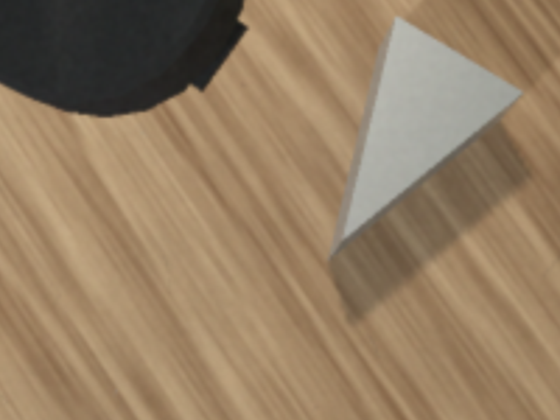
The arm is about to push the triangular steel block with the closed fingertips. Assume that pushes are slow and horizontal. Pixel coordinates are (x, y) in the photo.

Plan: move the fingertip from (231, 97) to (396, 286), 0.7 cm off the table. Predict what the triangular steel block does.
It slides, and turns counterclockwise by about 25° (seen from above).
